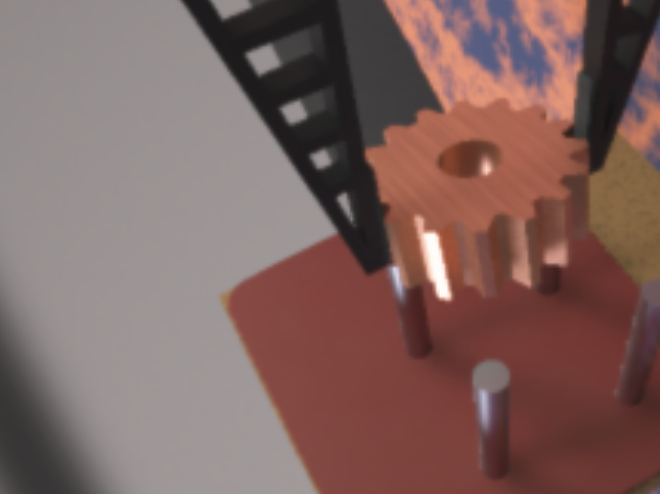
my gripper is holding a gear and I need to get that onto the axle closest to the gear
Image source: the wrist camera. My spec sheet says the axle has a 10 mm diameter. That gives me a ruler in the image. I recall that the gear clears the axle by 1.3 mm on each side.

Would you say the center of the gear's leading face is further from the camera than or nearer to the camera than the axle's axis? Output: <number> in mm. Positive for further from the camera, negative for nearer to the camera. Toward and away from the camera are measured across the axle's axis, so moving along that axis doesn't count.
+3.0
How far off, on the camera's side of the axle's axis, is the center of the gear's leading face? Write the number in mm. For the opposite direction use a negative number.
-3.0
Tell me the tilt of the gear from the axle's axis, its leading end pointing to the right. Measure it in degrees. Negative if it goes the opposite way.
+5
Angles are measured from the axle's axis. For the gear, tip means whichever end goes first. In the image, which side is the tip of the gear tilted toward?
Right
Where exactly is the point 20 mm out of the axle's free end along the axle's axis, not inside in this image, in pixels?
[489, 335]
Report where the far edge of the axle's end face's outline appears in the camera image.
[490, 360]
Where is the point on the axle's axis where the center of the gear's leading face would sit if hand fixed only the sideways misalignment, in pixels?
[484, 232]
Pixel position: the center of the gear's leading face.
[480, 221]
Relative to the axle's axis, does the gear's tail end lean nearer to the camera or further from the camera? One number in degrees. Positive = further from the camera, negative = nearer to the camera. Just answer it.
+9
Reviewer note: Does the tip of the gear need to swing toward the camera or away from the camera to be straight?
The tip needs to swing 9° away from the camera.
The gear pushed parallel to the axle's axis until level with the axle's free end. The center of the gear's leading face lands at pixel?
[487, 366]
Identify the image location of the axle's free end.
[491, 376]
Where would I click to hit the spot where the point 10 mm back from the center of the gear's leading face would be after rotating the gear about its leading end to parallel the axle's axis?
[478, 188]
